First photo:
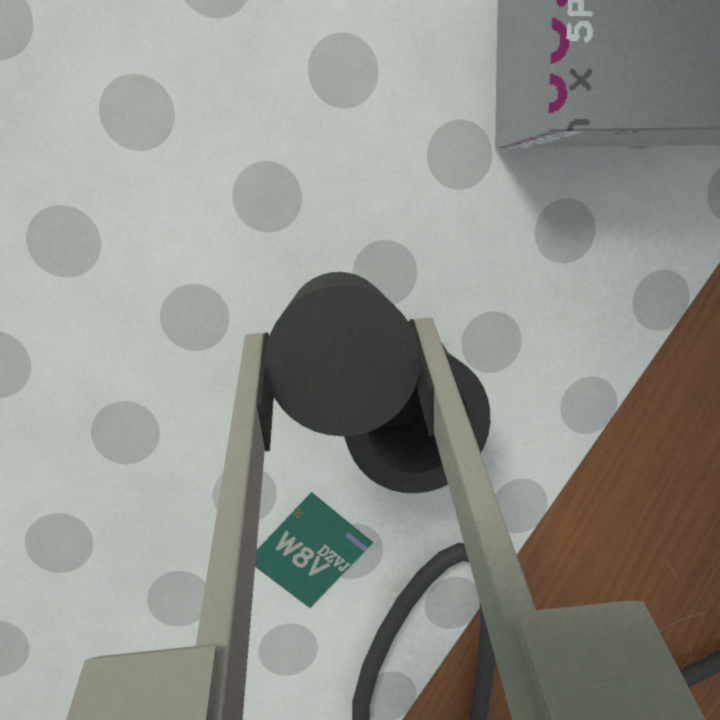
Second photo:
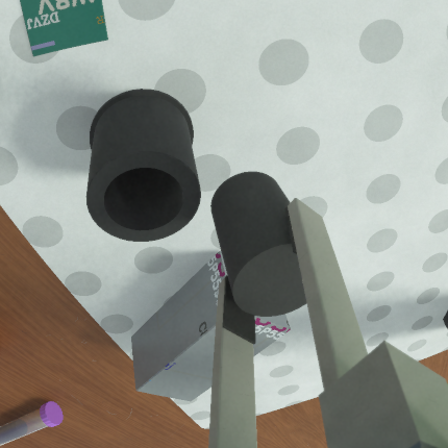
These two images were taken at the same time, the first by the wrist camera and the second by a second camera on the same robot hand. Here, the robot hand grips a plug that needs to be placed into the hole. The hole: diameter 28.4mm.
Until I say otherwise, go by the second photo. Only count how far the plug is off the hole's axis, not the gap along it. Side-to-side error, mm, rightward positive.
35.7 mm
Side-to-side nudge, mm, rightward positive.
-35.7 mm
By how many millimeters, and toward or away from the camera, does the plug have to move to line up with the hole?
6.9 mm toward the camera.
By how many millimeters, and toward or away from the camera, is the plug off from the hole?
6.9 mm away from the camera.
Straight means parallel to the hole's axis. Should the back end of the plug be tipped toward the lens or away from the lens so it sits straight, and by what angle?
Away from the lens, 5°
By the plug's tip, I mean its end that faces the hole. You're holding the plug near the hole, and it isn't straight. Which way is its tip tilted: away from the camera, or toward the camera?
away
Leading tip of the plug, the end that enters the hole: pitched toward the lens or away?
Away
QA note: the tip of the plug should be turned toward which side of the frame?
Right
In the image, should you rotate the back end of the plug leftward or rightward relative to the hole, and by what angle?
Leftward, 3°
